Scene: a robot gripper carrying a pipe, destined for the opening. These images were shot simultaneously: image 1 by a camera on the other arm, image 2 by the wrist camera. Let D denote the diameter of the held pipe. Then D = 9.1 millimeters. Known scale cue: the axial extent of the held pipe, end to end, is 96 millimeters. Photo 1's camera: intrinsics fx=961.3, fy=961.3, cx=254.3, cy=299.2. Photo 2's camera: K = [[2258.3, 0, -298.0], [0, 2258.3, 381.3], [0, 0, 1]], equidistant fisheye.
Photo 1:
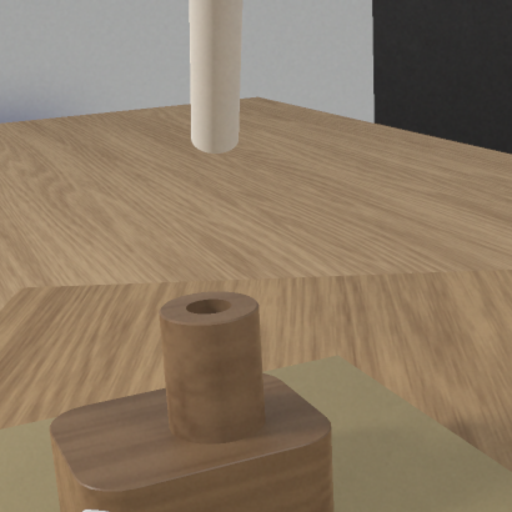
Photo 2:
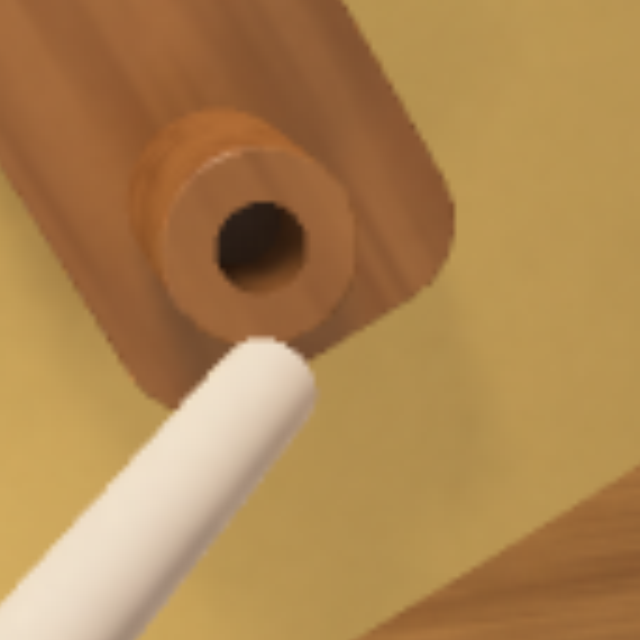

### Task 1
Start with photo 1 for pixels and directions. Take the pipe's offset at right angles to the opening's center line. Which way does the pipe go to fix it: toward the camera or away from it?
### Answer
Away from the camera, 6.9 mm.
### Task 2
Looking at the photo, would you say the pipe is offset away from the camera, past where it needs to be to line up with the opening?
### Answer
No
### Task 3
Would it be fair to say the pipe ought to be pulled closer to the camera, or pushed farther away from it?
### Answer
pushed
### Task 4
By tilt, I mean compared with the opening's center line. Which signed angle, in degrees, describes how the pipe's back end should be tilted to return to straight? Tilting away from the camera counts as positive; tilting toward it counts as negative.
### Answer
+30°
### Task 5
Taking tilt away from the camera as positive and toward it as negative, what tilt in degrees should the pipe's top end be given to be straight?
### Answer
+30°
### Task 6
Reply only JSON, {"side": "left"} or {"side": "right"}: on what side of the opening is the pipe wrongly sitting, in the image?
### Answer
{"side": "right"}
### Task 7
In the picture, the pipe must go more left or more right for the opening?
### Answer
More left
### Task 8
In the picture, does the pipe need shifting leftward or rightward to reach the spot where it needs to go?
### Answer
It needs shifting leftward.
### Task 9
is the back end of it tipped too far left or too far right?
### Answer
right
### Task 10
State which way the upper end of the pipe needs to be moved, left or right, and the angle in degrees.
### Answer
Left, 3 degrees
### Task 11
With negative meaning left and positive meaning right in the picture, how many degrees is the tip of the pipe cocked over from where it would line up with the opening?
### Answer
-3°
